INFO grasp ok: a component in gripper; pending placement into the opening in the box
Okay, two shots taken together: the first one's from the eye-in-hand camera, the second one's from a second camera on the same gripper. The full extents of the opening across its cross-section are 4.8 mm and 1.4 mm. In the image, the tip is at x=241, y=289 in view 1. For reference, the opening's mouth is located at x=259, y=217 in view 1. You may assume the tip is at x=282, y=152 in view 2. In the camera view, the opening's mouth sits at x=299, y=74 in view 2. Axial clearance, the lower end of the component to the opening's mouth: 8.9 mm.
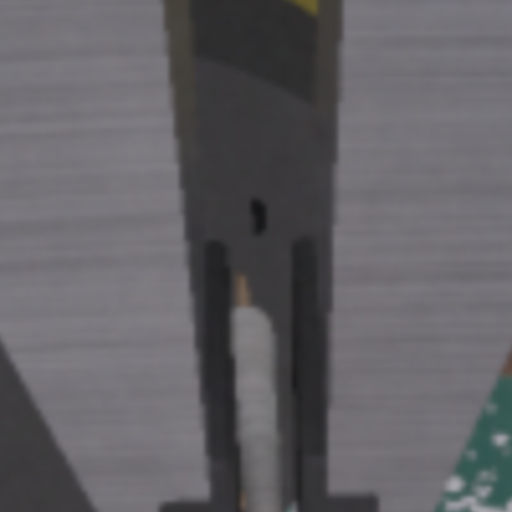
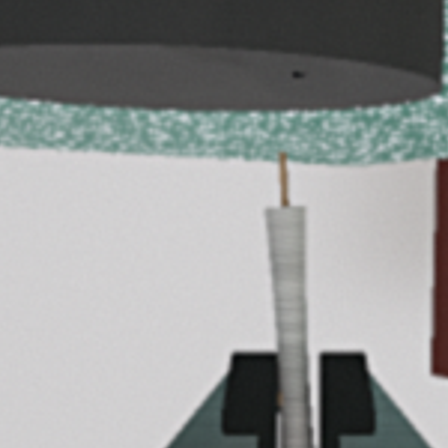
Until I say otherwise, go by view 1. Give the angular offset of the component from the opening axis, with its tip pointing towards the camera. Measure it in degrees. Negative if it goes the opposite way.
-1.0
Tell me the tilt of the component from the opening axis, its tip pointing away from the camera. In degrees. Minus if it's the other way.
1.0
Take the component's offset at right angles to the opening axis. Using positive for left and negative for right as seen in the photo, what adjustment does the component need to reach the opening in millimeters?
-2 mm
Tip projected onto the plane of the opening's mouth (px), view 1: x=242, y=229
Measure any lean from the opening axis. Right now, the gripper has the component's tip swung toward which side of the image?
Left
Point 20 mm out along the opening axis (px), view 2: x=294, y=249
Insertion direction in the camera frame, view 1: [-0.05, -0.79, 0.60]
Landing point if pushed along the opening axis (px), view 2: x=284, y=76
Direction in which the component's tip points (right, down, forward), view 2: [-0.05, -1.00, 0.08]
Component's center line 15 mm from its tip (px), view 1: x=252, y=399
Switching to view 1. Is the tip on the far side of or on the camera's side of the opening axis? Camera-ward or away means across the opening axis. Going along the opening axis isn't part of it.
Far side
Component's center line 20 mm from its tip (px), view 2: x=291, y=326
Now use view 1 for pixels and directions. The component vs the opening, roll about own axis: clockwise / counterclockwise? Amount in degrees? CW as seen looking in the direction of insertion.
Hard to tell from this view: probably between 23.0 degrees clockwise and 12.0 degrees counterclockwise. I'd look again from closer, or from another side.
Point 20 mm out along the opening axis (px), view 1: x=257, y=358
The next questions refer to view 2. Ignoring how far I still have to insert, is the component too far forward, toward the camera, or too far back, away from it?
It's too far back.
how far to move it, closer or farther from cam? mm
closer, 2 mm
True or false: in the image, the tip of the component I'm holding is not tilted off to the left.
False
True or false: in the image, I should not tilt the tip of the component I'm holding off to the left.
True
